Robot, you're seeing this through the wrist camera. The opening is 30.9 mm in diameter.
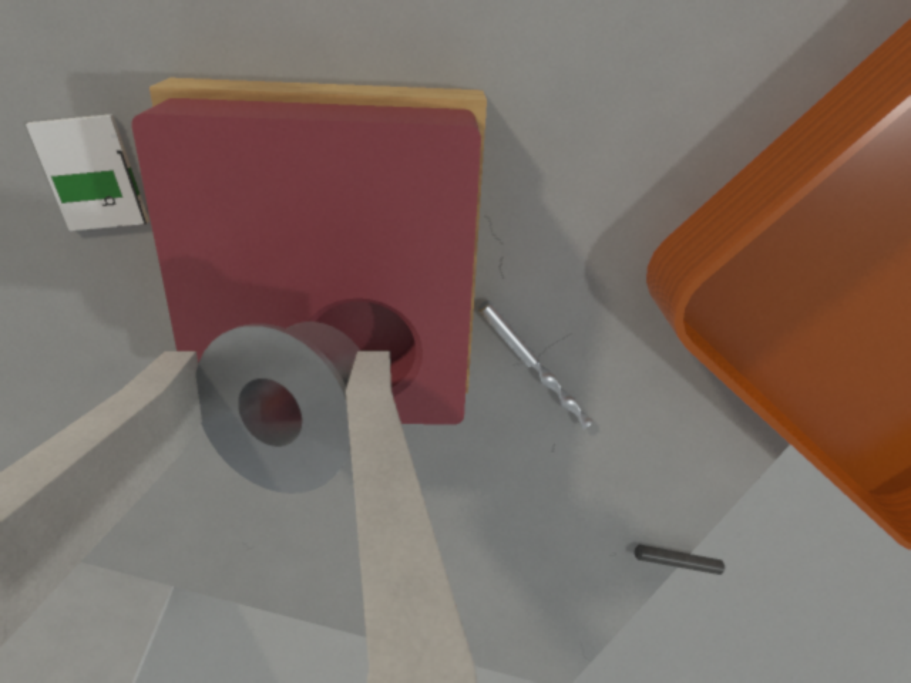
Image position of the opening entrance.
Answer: (361, 353)

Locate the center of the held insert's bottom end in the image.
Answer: (319, 378)

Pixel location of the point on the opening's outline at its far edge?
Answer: (350, 396)

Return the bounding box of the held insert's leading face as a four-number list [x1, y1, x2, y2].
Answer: [268, 321, 372, 432]

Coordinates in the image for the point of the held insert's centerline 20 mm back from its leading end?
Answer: (274, 409)

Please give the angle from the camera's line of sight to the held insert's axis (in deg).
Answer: 38°

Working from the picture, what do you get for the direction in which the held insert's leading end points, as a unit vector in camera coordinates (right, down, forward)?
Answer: [0.32, -0.30, 0.90]

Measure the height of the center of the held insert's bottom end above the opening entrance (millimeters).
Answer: 18 mm

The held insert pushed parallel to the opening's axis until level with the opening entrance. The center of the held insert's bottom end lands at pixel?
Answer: (328, 344)

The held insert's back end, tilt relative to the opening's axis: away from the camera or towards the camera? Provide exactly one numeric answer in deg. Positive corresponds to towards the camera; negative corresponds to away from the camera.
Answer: +5

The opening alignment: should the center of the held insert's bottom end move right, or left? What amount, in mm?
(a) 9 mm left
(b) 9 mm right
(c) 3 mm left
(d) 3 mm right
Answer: b

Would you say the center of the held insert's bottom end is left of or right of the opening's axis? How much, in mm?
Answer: left, 9 mm

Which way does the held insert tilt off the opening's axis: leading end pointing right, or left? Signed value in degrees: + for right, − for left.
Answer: +23
